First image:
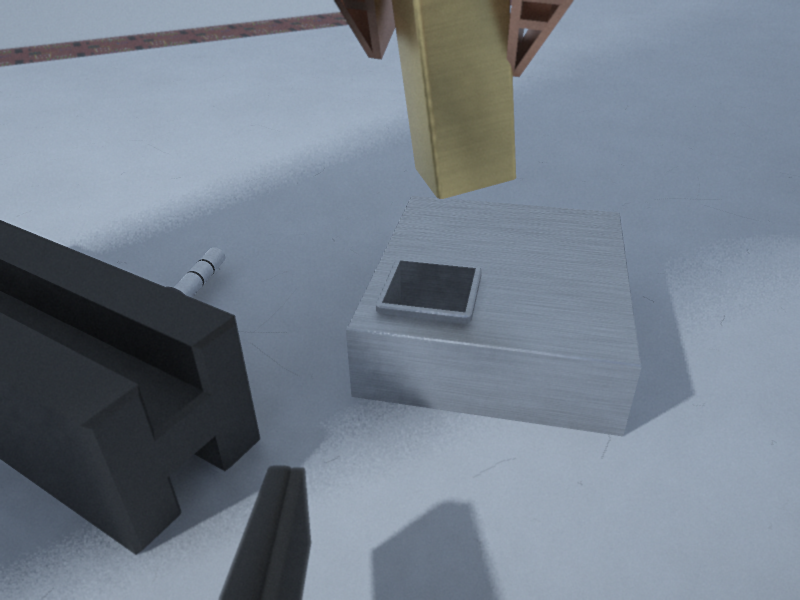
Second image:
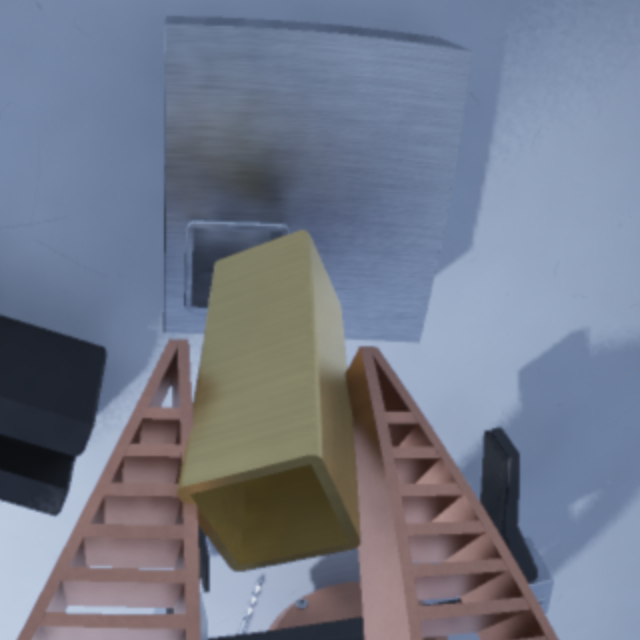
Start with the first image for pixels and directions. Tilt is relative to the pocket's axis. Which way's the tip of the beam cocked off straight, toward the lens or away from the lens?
Away
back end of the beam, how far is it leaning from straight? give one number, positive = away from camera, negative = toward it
-4°
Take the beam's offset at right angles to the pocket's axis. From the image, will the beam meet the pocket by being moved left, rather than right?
Yes
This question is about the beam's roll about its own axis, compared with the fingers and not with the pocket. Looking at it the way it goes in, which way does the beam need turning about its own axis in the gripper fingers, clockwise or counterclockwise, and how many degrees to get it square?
32° clockwise
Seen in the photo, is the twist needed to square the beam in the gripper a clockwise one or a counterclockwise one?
It's a clockwise twist.
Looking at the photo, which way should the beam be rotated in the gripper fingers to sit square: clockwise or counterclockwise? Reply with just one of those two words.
clockwise
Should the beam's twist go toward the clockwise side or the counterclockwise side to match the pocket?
clockwise
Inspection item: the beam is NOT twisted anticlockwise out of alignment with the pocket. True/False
False
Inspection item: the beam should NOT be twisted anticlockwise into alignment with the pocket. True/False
True
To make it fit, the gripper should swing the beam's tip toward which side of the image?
Left
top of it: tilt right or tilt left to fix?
right
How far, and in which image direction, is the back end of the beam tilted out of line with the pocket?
7° to the left
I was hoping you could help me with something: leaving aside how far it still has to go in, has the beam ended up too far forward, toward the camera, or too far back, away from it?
back
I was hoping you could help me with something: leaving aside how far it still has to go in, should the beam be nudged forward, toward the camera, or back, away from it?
forward
